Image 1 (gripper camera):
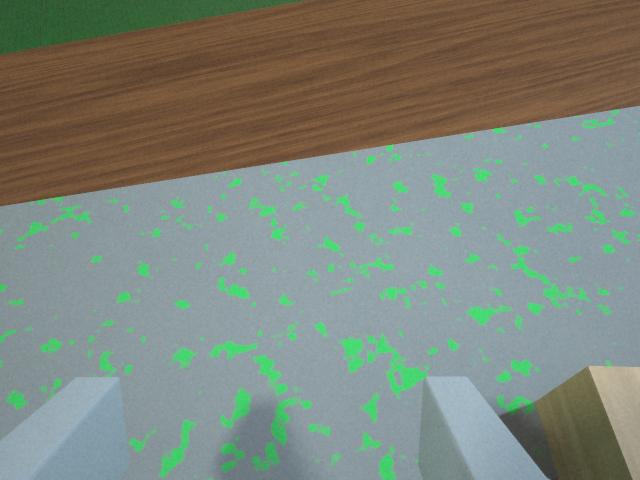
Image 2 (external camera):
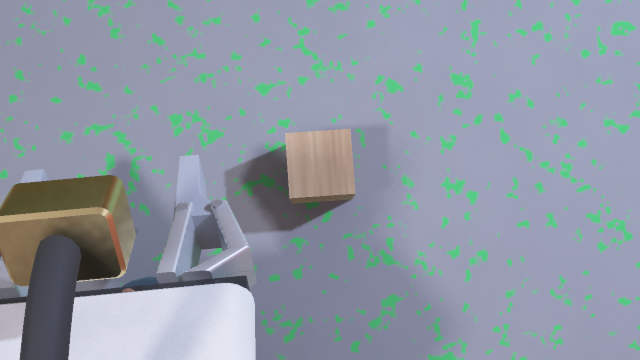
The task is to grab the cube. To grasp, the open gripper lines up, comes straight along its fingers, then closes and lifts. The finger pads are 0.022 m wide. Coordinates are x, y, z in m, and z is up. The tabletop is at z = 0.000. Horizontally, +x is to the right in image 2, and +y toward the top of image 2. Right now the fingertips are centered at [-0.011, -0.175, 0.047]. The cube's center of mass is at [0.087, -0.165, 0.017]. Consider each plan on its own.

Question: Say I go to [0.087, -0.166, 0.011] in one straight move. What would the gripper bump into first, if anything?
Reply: The cube

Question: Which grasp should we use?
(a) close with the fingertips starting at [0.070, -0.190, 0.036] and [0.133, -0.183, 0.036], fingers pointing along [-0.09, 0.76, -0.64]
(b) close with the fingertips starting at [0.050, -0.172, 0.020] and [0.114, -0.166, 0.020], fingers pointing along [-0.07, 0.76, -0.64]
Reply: (b)

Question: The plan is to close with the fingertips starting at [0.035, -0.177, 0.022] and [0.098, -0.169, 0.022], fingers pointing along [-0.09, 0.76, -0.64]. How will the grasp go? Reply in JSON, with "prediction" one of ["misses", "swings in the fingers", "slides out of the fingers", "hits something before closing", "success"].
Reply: {"prediction": "hits something before closing"}

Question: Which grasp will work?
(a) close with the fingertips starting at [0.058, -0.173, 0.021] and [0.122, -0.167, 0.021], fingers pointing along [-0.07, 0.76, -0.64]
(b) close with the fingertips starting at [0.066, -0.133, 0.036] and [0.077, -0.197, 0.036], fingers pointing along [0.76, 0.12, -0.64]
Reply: (a)

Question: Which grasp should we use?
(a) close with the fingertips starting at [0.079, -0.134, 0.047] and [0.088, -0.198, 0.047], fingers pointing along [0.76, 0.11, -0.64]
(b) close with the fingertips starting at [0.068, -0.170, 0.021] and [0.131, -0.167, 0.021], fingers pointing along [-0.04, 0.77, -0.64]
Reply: (b)

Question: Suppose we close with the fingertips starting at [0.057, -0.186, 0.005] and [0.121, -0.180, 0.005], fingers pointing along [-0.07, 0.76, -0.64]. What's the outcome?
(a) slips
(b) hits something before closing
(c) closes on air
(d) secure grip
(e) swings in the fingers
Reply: b
